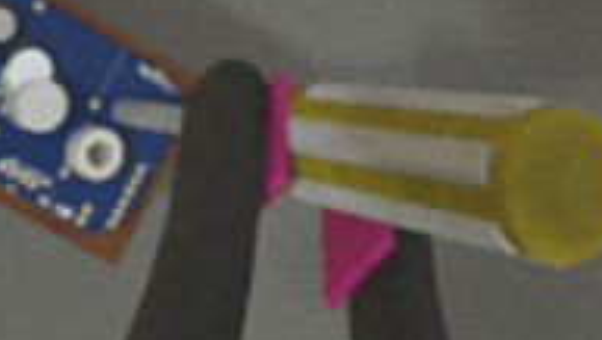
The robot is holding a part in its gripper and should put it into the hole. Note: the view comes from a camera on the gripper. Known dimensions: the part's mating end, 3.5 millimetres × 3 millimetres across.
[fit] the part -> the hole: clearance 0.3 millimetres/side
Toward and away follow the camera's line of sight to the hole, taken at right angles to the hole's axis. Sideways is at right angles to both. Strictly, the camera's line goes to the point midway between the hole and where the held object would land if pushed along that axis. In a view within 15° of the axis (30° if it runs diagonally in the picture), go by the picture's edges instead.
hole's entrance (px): x=99, y=154
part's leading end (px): x=121, y=110
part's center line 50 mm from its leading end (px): x=258, y=133
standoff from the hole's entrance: 0.2 mm
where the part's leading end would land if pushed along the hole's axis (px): x=121, y=110
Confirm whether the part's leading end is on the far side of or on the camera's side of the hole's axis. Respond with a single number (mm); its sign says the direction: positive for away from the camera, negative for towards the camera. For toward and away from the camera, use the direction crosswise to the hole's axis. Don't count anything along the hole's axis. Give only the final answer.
1.5
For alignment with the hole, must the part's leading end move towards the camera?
yes
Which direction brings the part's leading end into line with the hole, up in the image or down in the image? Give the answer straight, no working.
down
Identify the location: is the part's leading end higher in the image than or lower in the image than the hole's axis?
higher
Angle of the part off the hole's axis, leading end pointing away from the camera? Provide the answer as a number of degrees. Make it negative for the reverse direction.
1
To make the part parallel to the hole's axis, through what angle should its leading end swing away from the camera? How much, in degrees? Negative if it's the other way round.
-1
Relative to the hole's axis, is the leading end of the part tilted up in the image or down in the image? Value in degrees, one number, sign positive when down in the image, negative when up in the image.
1
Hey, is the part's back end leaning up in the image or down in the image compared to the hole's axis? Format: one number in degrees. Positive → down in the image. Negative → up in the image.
-1
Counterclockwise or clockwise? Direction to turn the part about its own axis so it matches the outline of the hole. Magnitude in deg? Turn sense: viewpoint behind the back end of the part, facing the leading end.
Can't tell exactly from this view: probably between 18° clockwise and 14° counterclockwise. A closer look or another angle would help.
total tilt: 1°
